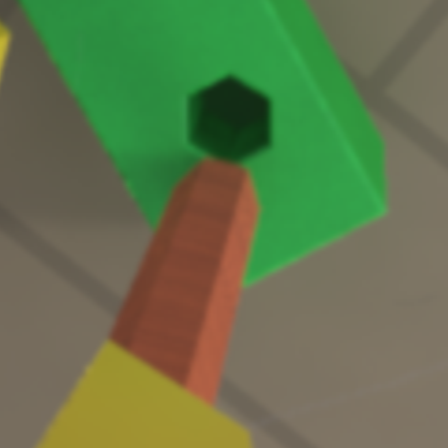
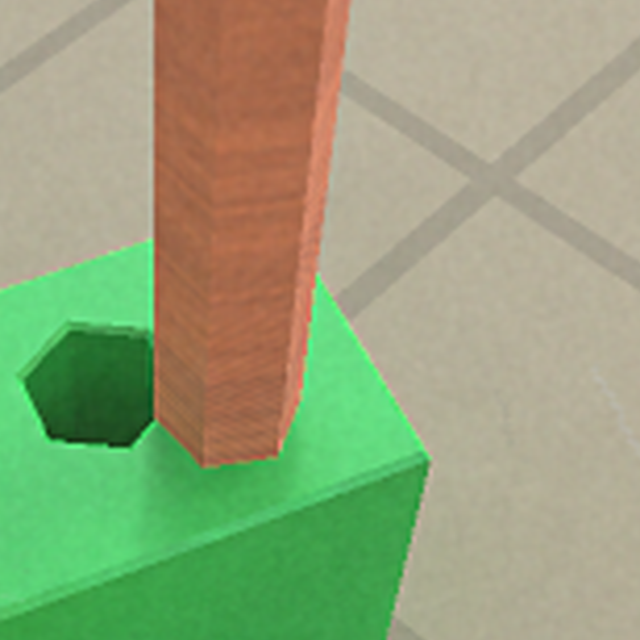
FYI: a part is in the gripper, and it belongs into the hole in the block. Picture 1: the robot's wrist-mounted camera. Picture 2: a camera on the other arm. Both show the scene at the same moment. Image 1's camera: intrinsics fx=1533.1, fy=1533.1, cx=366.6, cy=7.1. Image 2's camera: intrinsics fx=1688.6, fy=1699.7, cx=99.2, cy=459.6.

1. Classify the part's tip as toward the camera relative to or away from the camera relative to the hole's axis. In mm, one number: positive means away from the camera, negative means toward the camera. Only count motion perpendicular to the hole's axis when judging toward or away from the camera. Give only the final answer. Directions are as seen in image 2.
-2

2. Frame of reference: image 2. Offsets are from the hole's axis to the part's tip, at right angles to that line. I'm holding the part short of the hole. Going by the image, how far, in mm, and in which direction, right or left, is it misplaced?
10 mm, right

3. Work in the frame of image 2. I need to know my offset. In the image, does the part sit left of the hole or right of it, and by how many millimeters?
Right of it, 10 mm

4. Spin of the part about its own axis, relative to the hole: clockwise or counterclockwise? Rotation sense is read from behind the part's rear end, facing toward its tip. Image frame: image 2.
Counterclockwise

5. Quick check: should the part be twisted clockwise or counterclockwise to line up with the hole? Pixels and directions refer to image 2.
clockwise

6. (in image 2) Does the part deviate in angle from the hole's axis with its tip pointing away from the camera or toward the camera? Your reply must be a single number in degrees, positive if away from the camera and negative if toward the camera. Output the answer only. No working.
0
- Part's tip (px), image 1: (217, 198)
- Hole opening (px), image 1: (227, 121)
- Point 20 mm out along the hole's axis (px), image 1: (211, 164)
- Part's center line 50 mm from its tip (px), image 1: (165, 353)
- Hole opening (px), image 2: (98, 384)
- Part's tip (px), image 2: (228, 408)
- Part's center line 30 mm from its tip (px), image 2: (246, 116)
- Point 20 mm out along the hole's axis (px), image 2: (90, 203)
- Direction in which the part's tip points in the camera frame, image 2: [0.03, 0.54, 0.84]
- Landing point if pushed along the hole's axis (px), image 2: (228, 410)
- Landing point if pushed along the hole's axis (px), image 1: (217, 197)

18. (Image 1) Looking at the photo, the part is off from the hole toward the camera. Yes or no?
No

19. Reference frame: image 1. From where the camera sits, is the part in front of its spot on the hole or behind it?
behind
